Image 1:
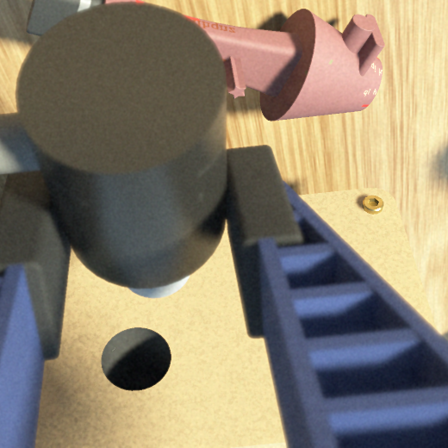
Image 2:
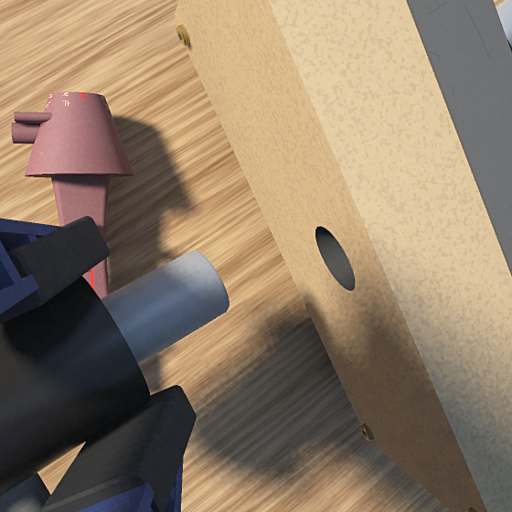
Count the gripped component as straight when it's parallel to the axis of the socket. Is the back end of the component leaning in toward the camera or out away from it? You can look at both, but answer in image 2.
toward
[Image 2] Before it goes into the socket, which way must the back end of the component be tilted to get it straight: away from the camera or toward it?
The back end must be tilted 10° away from the camera.
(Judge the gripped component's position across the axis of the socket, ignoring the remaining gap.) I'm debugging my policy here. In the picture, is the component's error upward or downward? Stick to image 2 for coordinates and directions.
Upward
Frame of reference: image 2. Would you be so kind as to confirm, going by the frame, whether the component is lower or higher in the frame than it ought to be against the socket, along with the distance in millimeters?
Higher, 7.8 mm
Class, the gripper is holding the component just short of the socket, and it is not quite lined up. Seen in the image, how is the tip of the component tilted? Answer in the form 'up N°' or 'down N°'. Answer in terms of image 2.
up 2°
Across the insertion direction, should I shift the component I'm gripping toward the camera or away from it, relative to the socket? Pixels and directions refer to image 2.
I should shift it toward the camera.
